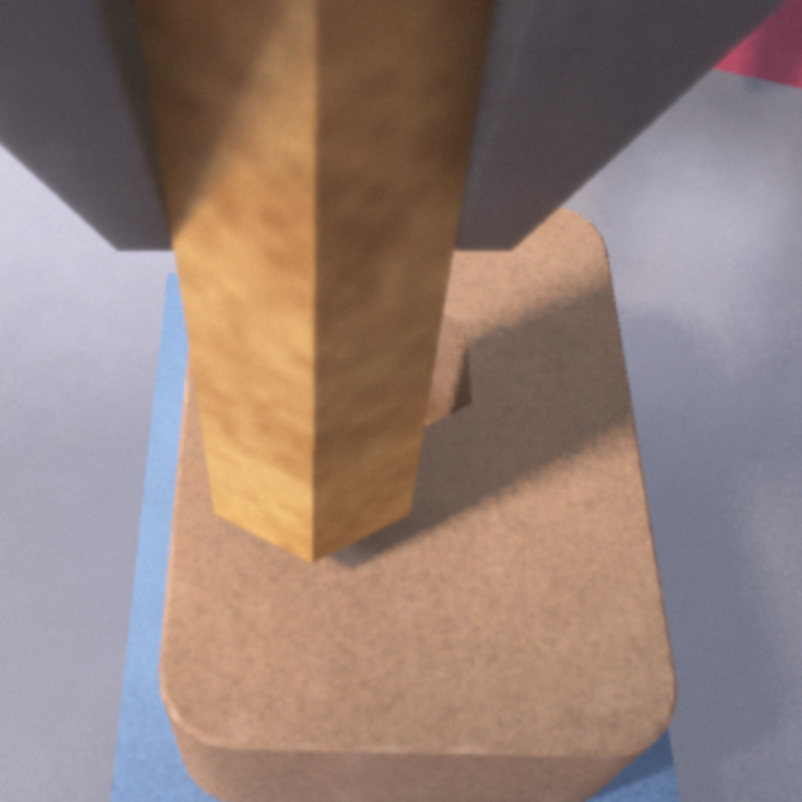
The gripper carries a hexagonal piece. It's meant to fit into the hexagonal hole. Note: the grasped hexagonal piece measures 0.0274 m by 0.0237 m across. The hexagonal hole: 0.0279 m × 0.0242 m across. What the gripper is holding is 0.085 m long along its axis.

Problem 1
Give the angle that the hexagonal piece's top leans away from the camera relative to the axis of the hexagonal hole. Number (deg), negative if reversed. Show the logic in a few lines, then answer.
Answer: If it were straight, the hexagonal piece would be seen about 31° from end-on
It's seen about 33° from end-on
Its top leans 33 - 31 = 2° away from the camera, so its lower end points toward the camera
Answer: +2

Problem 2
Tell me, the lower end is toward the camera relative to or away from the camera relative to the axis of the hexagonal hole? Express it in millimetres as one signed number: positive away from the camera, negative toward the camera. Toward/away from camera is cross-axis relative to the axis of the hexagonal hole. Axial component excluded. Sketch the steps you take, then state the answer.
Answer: Lower end at (312, 466), hexagonal hole at (383, 360)
Gap along the axis ≈ 6.4 mm
Pushed straight in, it lands at (311, 491)
Its miss has a component of 137.2 px toward the camera
Scale that way ≈ 6.17 px/mm
Offset = 137.2 / 6.17 = 22.2 mm
Answer: -22.2

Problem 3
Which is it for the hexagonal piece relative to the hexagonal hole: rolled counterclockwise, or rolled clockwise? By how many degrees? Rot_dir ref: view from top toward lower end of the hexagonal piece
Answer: counterclockwise, 1°

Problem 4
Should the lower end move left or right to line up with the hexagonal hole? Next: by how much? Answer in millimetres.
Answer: right, 8.0 mm

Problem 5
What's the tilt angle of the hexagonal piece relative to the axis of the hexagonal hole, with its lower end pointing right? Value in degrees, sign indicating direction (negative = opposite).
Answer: +1

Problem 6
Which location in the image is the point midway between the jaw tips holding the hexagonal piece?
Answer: (314, 206)

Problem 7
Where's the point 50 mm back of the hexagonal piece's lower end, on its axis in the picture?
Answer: (314, 137)

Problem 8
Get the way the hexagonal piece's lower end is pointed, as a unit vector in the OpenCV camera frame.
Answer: [-0.01, 0.51, 0.86]

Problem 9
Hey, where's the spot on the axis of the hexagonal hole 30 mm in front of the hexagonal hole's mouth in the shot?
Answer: (405, 203)

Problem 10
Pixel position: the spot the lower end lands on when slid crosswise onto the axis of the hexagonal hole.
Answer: (387, 332)
